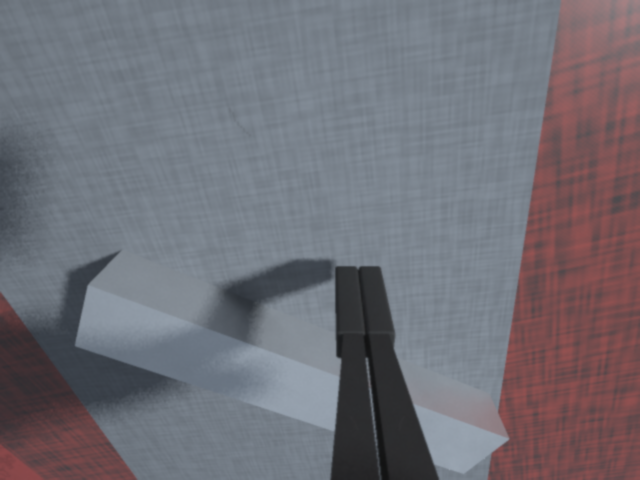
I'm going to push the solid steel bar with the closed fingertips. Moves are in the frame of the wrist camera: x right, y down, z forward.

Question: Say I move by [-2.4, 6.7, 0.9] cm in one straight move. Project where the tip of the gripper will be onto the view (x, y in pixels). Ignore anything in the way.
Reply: [293, 445]

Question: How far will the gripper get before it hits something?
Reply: All the way

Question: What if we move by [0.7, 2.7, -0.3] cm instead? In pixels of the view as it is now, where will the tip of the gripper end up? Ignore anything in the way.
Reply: [376, 354]
